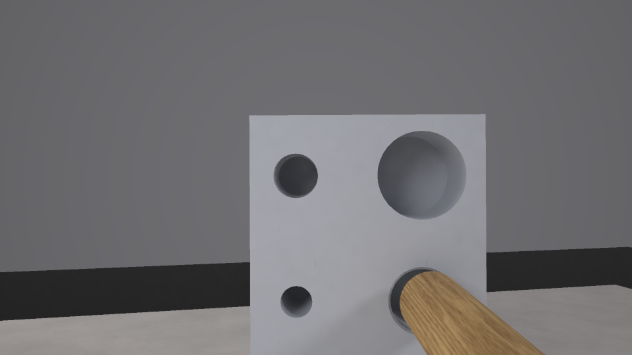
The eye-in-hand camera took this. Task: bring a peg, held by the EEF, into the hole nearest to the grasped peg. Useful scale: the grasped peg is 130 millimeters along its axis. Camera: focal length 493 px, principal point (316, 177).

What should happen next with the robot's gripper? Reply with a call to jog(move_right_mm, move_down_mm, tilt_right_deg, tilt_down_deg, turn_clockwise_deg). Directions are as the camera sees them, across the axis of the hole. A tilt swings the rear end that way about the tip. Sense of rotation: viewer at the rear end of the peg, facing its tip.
jog(-1.9, 1.9, -2, -3, 0)
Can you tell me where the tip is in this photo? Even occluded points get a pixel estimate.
(430, 301)
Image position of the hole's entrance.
(422, 301)
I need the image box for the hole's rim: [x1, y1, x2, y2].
[391, 269, 454, 332]
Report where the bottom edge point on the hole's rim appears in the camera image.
(422, 333)
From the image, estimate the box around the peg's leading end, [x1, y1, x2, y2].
[403, 274, 456, 327]
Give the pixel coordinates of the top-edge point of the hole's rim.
(422, 269)
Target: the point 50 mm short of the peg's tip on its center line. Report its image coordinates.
(465, 341)
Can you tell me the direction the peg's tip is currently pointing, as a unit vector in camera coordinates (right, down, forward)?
[-0.04, -0.05, 1.00]
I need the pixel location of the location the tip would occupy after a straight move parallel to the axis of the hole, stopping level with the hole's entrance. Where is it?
(426, 297)
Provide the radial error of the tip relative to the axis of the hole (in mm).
2.7 mm
